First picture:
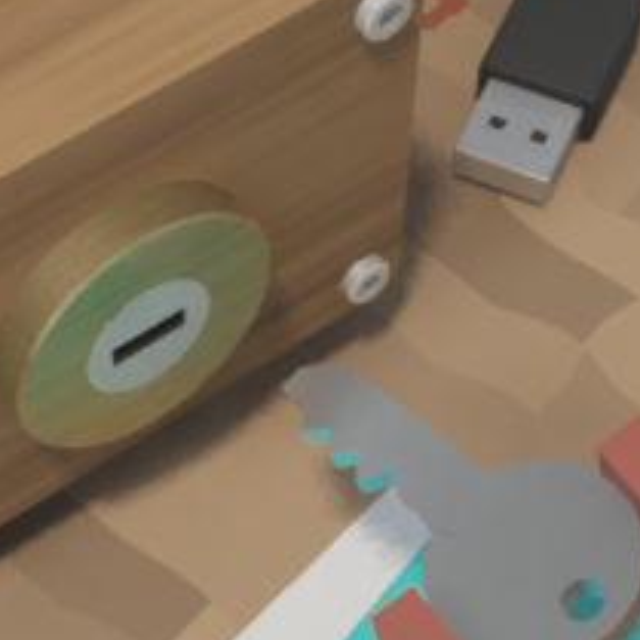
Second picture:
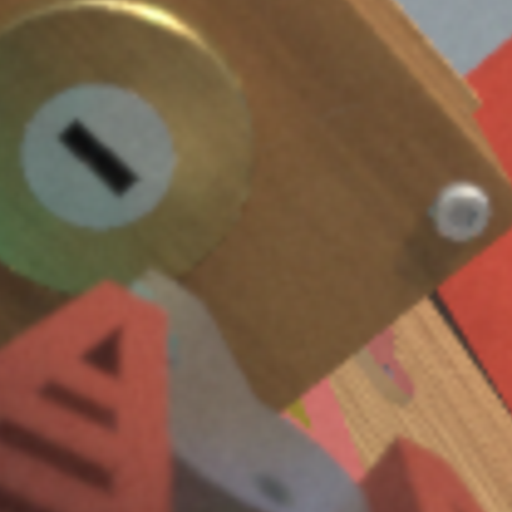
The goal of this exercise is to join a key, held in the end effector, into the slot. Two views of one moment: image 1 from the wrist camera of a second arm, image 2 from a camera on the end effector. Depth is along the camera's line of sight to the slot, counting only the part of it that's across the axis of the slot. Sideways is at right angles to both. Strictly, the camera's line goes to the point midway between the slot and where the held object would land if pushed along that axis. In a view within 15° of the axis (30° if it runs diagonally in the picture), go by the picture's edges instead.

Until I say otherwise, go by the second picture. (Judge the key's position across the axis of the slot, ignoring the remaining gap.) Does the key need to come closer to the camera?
Yes.

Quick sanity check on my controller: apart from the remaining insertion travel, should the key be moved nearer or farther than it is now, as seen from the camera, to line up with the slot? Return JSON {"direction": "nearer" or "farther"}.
{"direction": "nearer"}

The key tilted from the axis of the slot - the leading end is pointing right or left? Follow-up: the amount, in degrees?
11° left

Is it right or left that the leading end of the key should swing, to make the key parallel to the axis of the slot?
right

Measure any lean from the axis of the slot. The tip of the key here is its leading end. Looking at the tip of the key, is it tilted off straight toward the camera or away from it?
Away

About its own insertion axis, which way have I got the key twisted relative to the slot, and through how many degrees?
Counterclockwise, through 16 degrees.

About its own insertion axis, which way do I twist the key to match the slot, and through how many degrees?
Clockwise, through 16 degrees.

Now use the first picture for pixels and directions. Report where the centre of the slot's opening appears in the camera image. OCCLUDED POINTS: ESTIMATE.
(149, 337)

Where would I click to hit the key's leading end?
(294, 383)

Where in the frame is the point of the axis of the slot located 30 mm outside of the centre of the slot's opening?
(338, 555)

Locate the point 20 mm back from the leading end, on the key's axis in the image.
(441, 496)

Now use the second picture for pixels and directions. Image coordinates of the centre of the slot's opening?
(98, 158)

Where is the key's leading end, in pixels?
(151, 285)

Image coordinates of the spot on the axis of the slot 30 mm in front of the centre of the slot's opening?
(92, 303)

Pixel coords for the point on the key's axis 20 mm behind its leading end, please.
(200, 388)

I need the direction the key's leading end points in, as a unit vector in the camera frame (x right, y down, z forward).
[-0.25, -0.49, 0.83]

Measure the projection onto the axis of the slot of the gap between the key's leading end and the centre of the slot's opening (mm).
12

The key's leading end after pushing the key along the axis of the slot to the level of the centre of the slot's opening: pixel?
(149, 232)

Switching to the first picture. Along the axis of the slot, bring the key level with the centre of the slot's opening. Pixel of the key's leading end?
(223, 303)

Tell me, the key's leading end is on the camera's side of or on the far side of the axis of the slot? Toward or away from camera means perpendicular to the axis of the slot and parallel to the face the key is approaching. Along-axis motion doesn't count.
far side

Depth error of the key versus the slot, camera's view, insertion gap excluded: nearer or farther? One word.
farther
